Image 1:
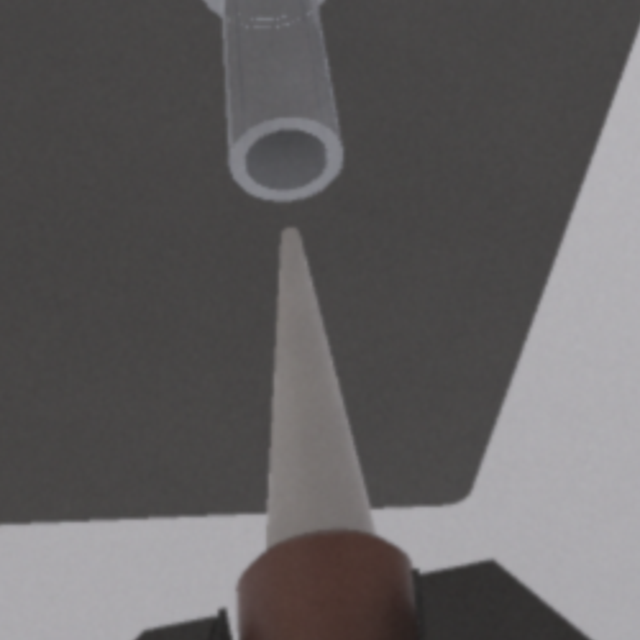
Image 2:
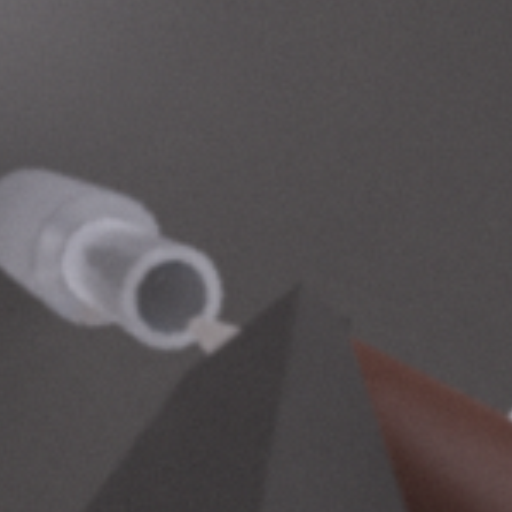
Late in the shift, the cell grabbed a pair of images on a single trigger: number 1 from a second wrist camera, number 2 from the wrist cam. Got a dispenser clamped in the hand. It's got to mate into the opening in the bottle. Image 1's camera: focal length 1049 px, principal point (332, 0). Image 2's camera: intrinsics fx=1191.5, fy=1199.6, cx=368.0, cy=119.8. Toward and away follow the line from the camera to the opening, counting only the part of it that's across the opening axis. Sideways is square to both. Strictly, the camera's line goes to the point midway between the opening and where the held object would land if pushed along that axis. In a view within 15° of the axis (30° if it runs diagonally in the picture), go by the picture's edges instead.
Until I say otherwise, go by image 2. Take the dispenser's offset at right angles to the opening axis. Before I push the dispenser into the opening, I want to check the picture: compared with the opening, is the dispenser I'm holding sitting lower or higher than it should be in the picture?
lower
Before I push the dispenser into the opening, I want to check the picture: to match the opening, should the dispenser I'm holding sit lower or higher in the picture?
higher
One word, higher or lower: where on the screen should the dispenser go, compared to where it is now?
higher
